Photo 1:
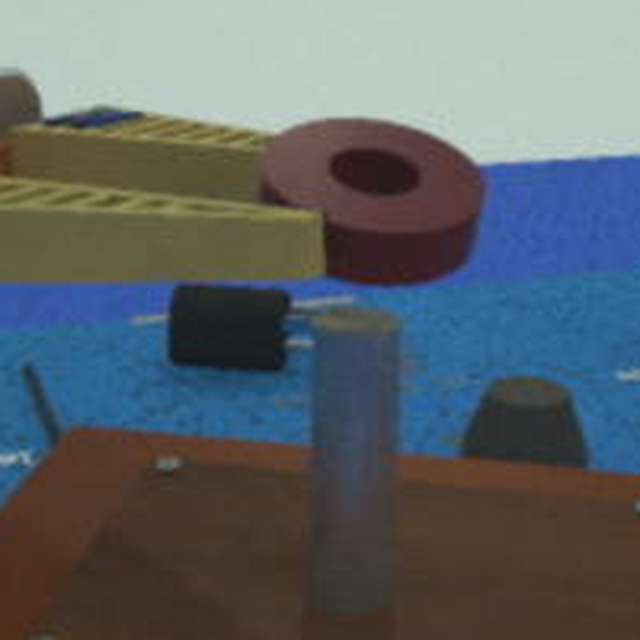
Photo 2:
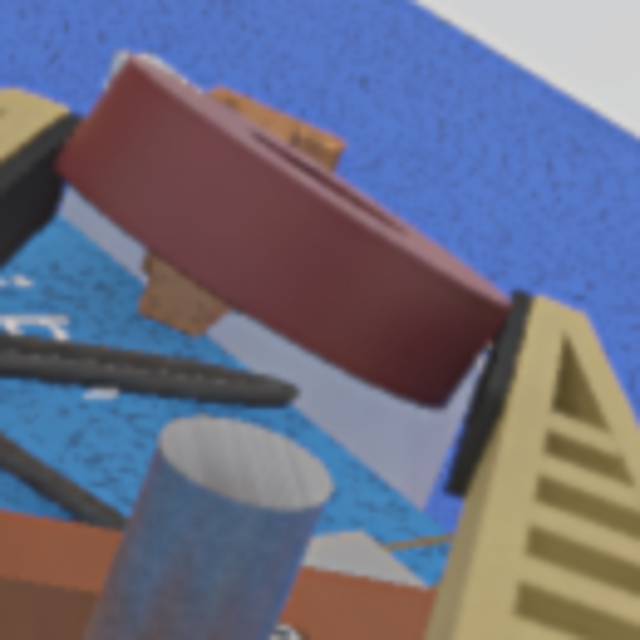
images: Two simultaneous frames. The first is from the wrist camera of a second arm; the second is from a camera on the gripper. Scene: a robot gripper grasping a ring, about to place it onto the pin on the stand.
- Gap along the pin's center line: 16.1 mm
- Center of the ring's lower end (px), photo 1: (365, 224)
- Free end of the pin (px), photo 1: (357, 320)
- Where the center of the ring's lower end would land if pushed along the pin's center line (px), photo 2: (194, 449)
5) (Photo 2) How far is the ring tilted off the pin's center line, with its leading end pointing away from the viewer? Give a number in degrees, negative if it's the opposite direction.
-13
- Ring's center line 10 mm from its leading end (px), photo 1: (373, 175)
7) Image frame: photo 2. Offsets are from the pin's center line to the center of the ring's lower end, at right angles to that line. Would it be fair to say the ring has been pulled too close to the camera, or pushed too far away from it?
pulled
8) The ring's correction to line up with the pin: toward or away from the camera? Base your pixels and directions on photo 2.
Away
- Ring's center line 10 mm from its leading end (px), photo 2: (323, 190)
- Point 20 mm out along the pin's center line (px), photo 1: (360, 208)
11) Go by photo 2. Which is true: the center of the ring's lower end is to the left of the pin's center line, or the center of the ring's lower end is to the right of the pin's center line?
Left
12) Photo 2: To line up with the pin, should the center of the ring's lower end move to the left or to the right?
Right
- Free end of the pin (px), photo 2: (247, 461)
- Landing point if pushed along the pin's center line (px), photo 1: (363, 312)
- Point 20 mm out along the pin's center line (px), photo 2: (326, 261)
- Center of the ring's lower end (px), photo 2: (256, 287)
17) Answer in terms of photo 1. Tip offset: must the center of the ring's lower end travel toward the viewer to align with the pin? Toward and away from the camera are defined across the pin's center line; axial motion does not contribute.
Yes
